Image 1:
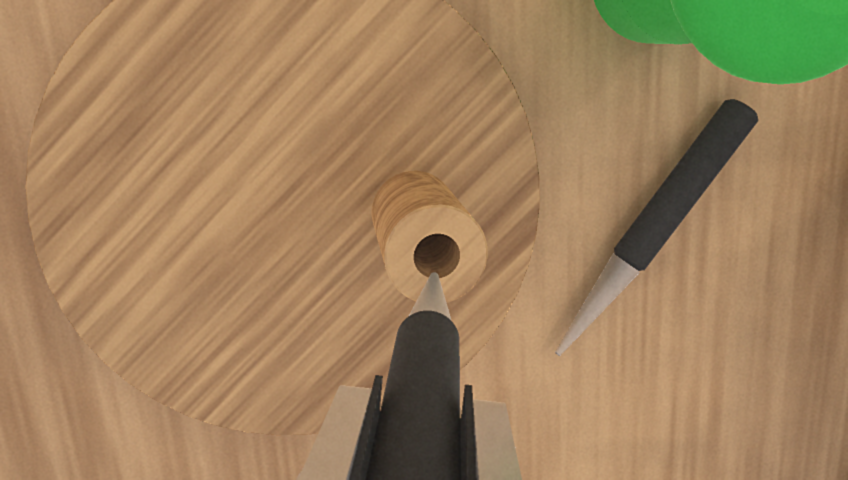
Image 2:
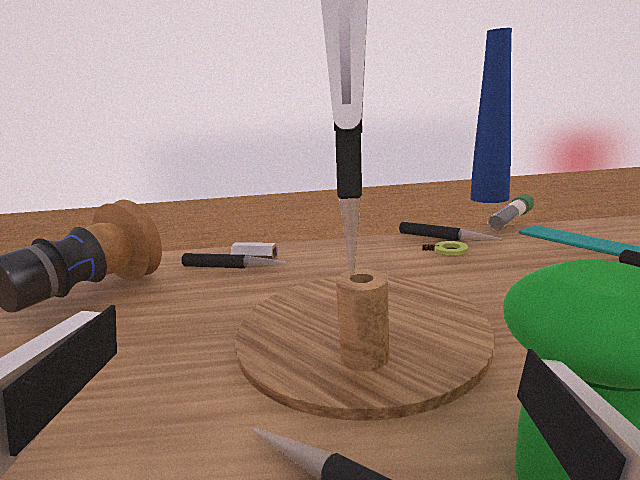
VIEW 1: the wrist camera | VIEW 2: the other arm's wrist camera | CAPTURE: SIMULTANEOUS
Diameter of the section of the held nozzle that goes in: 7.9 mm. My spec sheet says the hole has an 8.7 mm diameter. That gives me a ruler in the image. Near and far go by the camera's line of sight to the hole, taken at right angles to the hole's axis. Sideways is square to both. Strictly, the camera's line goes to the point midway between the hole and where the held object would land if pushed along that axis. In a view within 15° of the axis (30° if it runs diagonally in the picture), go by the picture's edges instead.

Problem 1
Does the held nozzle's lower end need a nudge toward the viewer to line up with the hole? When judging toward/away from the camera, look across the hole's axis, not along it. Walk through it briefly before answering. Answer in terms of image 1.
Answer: Image 1: tip at [434, 276], hole at [436, 256]
Image 2: tip at [351, 275], hole at [361, 278]
Let g be the gap along the axis, d the offset away from image 1's camera, and s the offset to the right in image 1
s ≈ -2.1 mm
In image 1 it looks 3.0 mm out along the axis: 0.34 g + 0.94 d + 0.02 s = 3.0
In image 2 it looks 1.1 mm out along the axis: 0.92 g - 0.19 d - 0.35 s = 1.1
Solving: g = 1.0 mm, d = 2.9 mm
=> Yes
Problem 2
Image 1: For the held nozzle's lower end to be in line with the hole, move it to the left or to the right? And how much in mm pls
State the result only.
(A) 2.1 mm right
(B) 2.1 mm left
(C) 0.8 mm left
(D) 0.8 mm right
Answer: A
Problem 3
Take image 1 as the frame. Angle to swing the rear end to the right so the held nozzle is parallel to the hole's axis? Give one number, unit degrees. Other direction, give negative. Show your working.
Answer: Tip at [434, 276]
50 mm back along its center line: [420, 410]
If it were straight, that would be at [501, 418]
The difference has a component of 68.3 px to the left
At about 8.71 px/mm, that's 68.3 / 8.71 = 7.8 mm
Its rear end leans asin(7.8 / 50) = 9° that way, so its tip points to the right
=> 9
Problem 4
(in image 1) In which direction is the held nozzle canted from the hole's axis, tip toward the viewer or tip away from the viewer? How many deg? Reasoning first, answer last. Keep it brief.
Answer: Tip at [434, 276]
50 mm back along its center line: [420, 410]
If it were straight, that would be at [501, 418]
The difference has a component of 39.1 px toward the viewer
At about 7.6 px/mm, that's 39.1 / 7.6 = 5.1 mm
Its rear end leans asin(5.1 / 50) = 6° that way, so its tip points away from the viewer
=> 6 degrees away
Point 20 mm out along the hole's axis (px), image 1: [457, 294]
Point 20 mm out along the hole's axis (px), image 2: [359, 226]
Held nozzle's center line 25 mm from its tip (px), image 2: [350, 208]
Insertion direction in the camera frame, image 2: [0.07, 0.95, 0.31]
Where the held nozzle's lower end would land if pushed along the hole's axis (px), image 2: [352, 278]
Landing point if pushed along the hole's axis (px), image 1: [433, 274]
